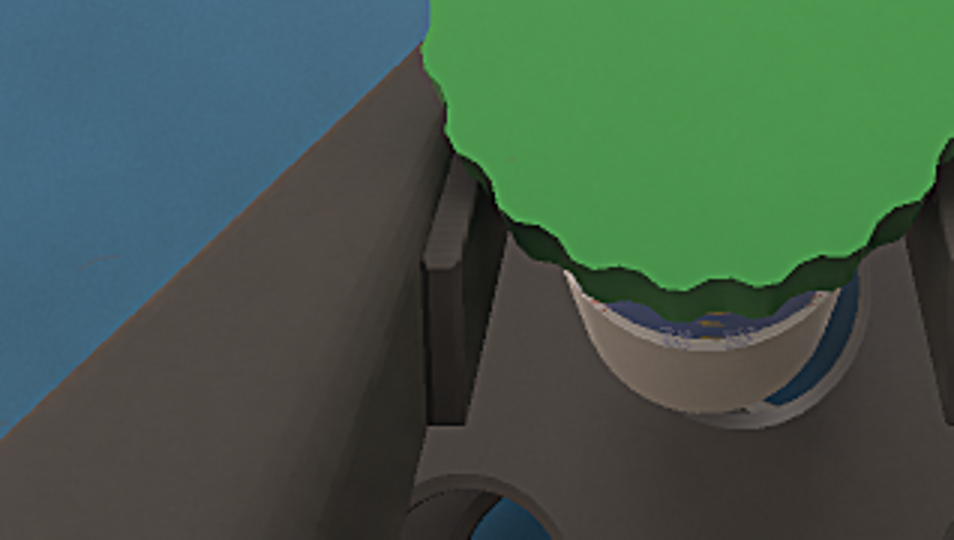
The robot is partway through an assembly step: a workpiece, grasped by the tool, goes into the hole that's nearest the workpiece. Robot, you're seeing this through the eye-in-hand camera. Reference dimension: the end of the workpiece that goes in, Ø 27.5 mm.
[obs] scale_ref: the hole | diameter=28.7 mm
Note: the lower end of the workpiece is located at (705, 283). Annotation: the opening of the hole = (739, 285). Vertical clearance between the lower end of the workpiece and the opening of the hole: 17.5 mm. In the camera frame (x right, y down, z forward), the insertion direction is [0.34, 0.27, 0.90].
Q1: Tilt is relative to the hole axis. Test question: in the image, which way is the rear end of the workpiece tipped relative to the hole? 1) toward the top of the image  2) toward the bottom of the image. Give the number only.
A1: 1
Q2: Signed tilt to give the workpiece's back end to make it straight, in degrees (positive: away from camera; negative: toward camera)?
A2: +19°
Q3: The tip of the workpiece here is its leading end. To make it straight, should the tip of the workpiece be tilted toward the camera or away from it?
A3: The tip should be tilted 19° toward the camera.
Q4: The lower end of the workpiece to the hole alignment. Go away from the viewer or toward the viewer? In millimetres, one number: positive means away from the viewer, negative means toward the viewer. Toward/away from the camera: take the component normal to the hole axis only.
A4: 2.3
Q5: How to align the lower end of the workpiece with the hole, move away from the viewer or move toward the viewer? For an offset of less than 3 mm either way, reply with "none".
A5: none
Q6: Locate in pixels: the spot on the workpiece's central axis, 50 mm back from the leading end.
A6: (705, 184)
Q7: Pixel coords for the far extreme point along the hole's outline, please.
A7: (628, 268)
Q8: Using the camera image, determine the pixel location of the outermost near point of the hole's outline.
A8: (855, 303)
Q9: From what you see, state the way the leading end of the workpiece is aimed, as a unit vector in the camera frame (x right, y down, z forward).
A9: [0.00, 0.39, 0.92]
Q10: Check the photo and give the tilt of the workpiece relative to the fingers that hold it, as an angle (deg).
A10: 37°
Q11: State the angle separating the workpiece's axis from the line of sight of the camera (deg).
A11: 9°
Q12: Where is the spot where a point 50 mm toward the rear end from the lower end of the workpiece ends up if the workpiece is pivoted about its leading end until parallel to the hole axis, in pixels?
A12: (505, 252)
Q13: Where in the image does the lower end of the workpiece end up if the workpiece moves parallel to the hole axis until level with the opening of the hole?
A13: (757, 291)
